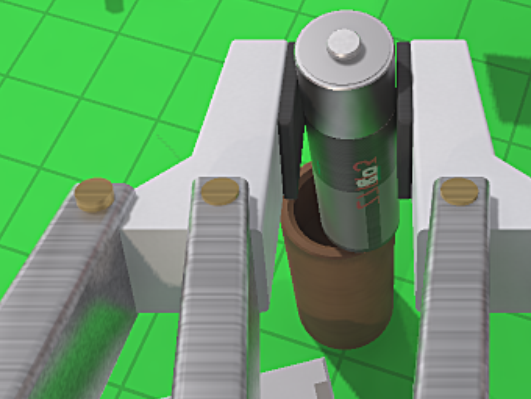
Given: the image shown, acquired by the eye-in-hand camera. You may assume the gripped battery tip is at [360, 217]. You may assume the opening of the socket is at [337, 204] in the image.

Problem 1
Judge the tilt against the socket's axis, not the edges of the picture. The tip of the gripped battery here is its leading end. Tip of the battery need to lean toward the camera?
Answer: No
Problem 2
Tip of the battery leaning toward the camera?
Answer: Yes
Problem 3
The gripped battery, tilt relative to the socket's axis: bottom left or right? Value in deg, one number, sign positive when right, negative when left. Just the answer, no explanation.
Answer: +1
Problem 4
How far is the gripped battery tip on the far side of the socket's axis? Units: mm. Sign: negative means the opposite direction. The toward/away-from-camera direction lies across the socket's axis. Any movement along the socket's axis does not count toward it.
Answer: -3
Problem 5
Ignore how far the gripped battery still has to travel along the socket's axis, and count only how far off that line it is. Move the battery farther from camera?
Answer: Yes
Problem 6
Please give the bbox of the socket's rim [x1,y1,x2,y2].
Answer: [293, 166, 380, 244]
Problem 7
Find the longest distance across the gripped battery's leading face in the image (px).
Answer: 79
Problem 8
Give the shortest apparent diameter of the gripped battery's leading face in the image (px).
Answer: 69
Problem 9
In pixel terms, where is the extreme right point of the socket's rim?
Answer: [380, 201]
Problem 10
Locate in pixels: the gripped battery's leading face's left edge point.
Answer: [321, 221]
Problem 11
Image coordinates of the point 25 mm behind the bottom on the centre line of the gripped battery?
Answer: [353, 143]
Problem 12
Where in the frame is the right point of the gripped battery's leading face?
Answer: [399, 214]
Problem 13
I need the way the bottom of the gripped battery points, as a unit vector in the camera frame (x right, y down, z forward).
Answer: [0.03, 0.56, 0.83]
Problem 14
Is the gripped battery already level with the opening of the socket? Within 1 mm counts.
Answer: Yes
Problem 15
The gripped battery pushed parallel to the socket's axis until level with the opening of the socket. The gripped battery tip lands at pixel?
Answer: [360, 218]
